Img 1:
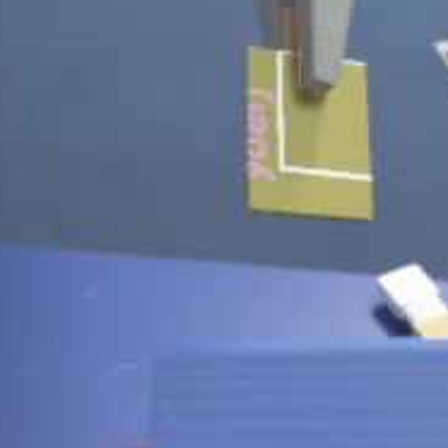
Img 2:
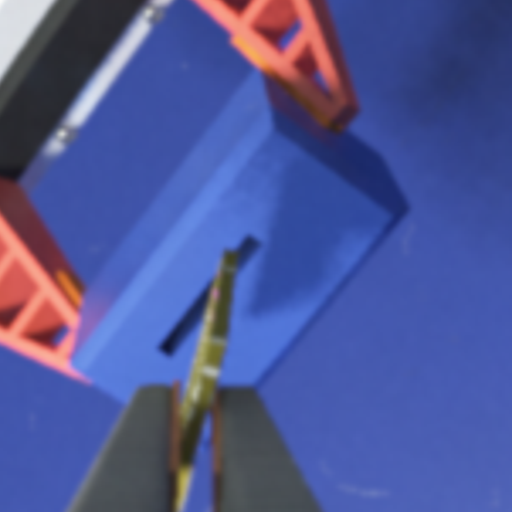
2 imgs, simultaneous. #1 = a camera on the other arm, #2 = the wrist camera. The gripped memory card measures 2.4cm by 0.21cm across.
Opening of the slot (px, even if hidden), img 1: [339, 351]
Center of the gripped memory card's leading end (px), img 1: [310, 216]
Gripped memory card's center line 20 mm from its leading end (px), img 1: [307, 114]
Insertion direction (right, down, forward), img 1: [0.00, 0.91, -0.40]
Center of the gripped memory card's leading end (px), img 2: [209, 328]
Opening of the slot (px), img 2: [208, 297]
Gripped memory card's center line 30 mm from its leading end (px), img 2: [194, 427]
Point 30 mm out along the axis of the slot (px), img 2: [211, 386]
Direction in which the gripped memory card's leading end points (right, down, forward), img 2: [0.07, -0.31, 0.95]
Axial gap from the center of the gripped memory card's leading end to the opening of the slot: 23.9 mm
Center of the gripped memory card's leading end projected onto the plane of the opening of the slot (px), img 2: [208, 263]
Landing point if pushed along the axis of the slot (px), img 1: [312, 347]

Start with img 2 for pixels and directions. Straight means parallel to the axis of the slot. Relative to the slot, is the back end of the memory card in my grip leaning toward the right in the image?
No

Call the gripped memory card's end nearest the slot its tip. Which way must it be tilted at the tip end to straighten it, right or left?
left

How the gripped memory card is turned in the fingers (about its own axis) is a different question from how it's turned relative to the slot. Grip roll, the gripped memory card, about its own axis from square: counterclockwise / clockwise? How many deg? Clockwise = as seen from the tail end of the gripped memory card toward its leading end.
Clockwise, 13.5°

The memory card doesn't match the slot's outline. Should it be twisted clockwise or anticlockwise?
clockwise

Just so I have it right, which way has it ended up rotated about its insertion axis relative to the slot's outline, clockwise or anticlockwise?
Anticlockwise

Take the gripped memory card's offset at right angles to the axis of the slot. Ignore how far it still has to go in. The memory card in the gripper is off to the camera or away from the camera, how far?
To the camera, 5.8 mm.

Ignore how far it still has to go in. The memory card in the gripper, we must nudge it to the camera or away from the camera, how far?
Away from the camera, 5.8 mm.

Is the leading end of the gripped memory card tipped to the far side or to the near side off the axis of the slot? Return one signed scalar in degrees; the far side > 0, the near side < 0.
3.3
